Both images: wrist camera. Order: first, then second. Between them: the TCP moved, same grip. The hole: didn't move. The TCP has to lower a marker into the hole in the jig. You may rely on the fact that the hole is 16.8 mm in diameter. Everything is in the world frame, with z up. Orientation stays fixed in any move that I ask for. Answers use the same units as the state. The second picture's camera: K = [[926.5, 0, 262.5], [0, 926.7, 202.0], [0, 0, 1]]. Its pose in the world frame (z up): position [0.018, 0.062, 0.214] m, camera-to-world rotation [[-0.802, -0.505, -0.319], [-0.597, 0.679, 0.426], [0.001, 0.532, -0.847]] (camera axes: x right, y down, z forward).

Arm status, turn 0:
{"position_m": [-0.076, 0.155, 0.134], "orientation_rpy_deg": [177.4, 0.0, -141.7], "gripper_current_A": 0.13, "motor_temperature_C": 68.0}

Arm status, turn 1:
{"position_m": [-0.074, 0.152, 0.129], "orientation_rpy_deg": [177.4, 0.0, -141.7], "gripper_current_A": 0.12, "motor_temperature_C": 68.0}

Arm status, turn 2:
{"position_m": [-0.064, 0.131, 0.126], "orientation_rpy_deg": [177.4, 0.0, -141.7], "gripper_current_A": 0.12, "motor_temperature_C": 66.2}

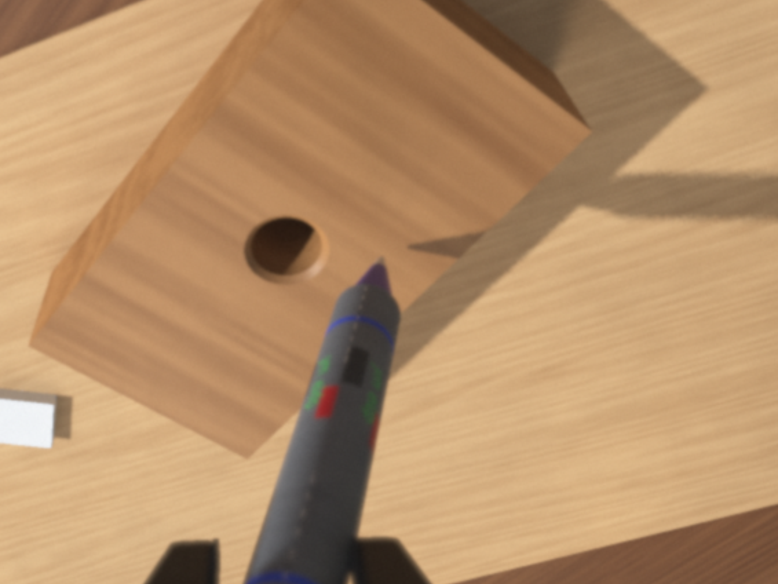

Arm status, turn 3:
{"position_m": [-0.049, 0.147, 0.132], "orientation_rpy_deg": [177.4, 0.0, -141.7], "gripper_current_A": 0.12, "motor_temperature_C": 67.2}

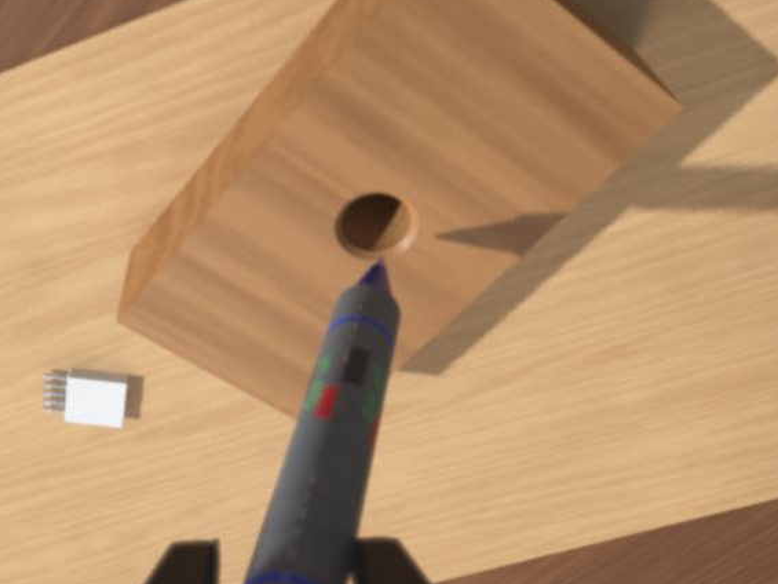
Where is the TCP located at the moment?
[-0.049, 0.147, 0.132]

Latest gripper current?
0.12 A

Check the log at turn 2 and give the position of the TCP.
[-0.064, 0.131, 0.126]

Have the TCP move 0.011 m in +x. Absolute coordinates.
[-0.038, 0.147, 0.132]
